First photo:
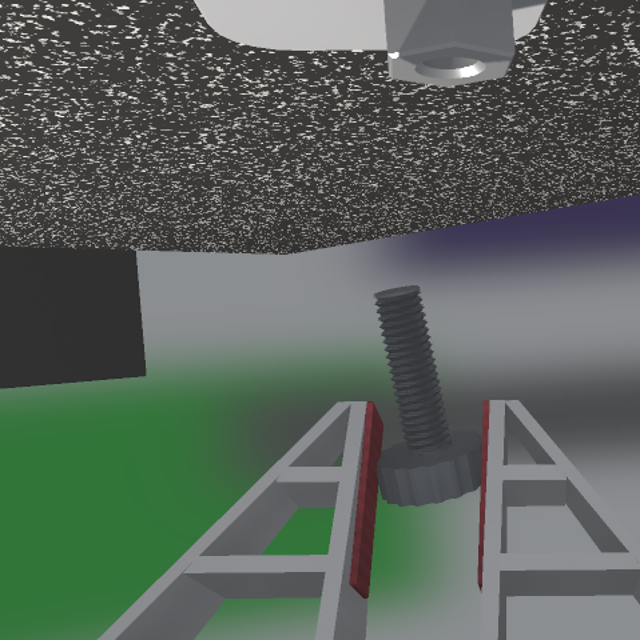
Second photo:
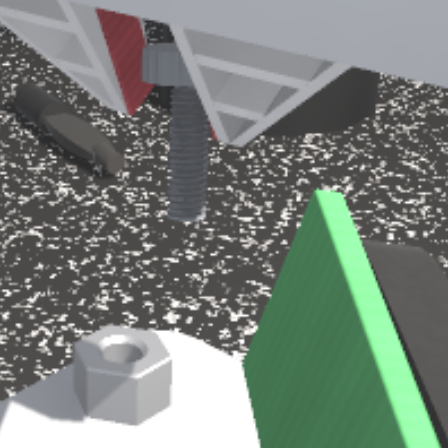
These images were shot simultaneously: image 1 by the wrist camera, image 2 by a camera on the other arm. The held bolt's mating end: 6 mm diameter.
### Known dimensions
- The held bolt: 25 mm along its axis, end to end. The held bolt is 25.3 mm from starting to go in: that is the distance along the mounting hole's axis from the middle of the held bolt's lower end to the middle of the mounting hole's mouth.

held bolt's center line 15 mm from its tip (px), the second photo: [189, 118]
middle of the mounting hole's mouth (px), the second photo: [122, 348]
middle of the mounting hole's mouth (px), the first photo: [450, 68]
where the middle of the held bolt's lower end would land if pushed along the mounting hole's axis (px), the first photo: [381, 81]
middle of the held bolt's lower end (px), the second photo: [186, 216]

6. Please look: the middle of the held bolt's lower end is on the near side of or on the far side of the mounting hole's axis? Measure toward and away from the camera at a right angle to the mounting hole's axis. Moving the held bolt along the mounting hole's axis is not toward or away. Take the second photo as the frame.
near side

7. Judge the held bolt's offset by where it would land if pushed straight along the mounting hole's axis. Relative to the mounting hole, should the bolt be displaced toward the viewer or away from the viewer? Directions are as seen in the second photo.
Away from the viewer
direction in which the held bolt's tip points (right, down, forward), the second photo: [0.02, 0.97, 0.26]
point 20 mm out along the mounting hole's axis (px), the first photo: [462, 239]
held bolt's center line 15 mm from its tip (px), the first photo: [421, 406]
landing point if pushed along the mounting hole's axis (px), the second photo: [179, 357]

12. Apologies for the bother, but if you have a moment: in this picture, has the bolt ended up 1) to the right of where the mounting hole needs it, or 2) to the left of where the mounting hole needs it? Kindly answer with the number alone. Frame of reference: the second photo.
1
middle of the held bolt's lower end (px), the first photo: [396, 290]

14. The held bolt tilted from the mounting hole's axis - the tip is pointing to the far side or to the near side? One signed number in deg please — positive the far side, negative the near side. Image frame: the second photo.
-12

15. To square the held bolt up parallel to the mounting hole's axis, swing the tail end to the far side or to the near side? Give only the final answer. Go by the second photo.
near side

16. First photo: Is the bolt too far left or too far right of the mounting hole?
left

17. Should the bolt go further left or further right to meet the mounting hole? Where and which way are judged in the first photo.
right
